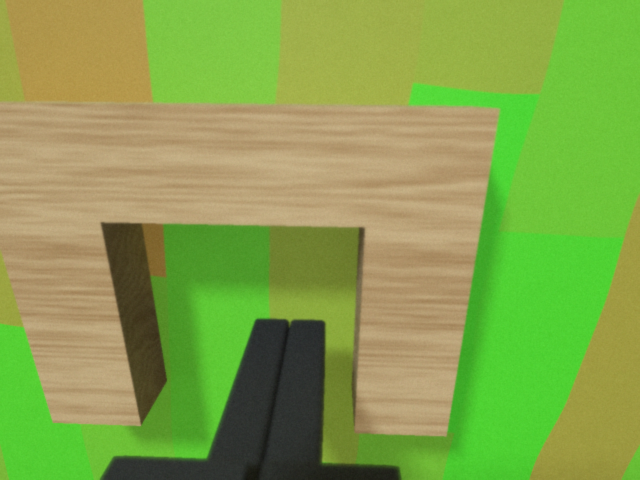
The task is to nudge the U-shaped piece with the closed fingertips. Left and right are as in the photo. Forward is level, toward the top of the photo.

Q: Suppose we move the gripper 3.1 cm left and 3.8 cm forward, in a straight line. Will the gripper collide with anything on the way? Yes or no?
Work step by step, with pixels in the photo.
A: Path of the gripper's tip: (290, 346) to (153, 206)
Height above the table: 1.2 cm to 1.2 cm
After 3.6 cm, a finger hits the U-shaped piece at (183, 215).
Answer: Yes

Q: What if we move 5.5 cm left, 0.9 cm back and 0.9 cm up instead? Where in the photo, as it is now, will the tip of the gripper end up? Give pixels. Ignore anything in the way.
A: (74, 395)

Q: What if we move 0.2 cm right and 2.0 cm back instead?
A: (301, 406)

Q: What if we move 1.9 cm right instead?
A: (363, 348)

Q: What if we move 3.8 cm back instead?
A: (294, 452)
